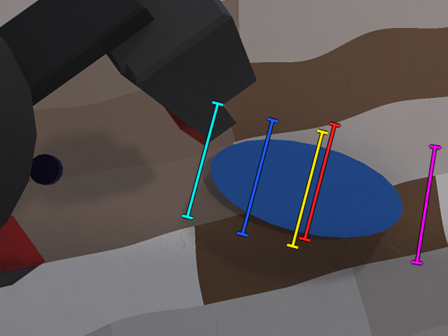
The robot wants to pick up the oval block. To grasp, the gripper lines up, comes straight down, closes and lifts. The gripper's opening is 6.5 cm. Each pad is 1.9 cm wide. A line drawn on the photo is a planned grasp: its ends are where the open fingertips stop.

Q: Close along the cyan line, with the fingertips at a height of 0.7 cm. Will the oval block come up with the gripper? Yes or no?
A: No
